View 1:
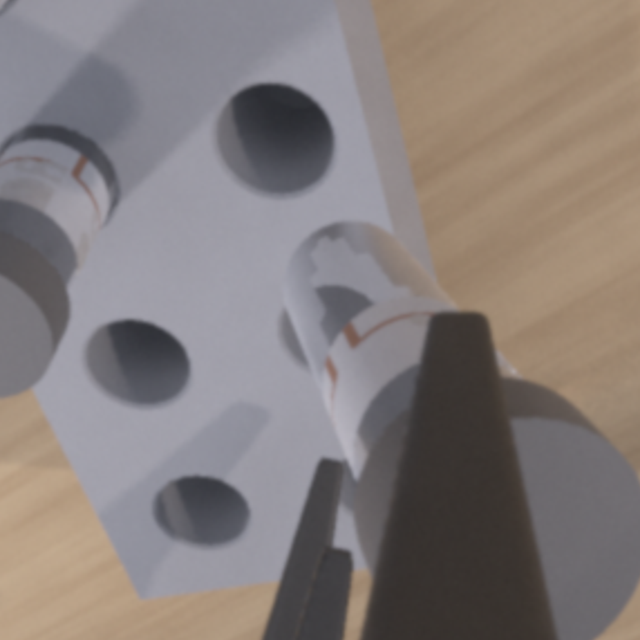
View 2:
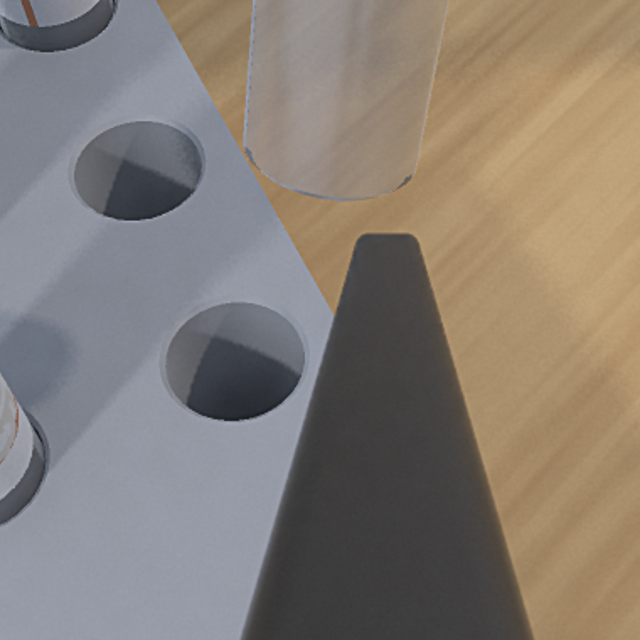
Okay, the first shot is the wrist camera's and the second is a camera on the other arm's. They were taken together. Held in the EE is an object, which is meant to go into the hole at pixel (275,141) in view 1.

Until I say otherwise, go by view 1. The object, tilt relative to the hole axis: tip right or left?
left

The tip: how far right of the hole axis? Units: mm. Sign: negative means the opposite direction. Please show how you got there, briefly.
Tip at (349, 285), hole at (275, 141)
Gap along the axis ≈ 42.2 mm
Pushed straight in, it lands at (366, 163)
Its miss has a component of 93.7 px right
Scale that way ≈ 5.68 px/mm
Offset = 93.7 / 5.68 = 16.5 mm
Answer: 16.5

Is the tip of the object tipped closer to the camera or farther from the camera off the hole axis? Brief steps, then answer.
Tip at (349, 285)
30 mm back along its center line: (386, 344)
If it were straight, that would be at (333, 404)
The difference has a component of 60.9 px closer to the camera
At about 6.27 px/mm, that's 60.9 / 6.27 = 9.7 mm
Its tail end leans asin(9.7 / 30) = 19° that way, so its tip points farther from the camera
Answer: farther
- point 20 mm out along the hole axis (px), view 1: (260, 193)
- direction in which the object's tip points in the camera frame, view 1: [-0.24, -0.37, 0.90]
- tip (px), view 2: (330, 158)
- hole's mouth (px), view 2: (234, 357)
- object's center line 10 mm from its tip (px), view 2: (340, 75)
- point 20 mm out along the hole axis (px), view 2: (215, 276)
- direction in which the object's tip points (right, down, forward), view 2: [-0.16, 0.69, 0.71]
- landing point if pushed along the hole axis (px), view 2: (344, 355)
